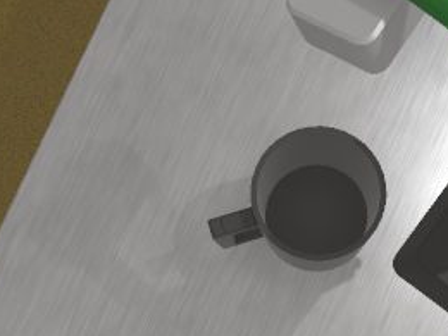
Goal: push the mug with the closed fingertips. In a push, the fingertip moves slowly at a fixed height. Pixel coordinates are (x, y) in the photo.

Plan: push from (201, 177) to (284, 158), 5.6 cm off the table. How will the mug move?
It slides, and turns clockwise by about 25° (seen from above).
